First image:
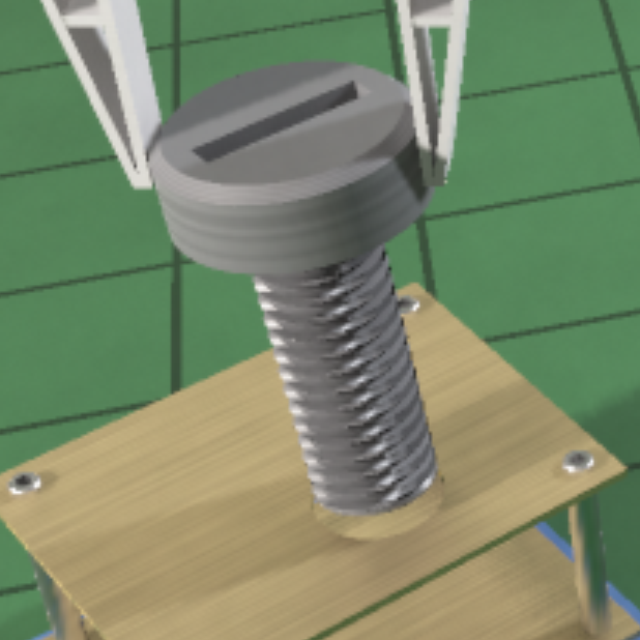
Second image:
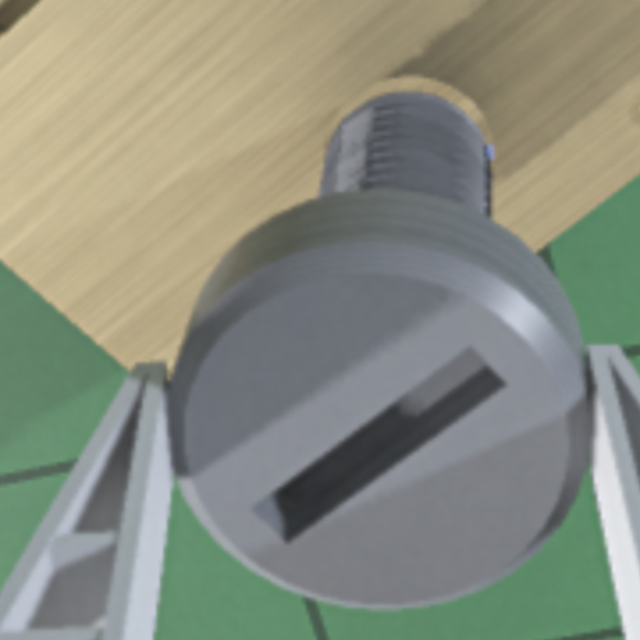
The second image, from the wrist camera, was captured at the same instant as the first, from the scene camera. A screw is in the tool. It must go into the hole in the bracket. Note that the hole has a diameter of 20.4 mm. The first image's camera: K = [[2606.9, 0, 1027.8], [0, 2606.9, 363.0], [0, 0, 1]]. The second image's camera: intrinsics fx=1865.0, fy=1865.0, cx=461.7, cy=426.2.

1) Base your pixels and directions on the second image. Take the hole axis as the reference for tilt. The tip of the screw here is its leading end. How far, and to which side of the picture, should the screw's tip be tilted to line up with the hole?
4° to the left
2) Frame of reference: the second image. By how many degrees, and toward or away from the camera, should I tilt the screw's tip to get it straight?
4 degrees, toward the camera.
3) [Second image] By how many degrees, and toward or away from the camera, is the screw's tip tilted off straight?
4 degrees, away from the camera.
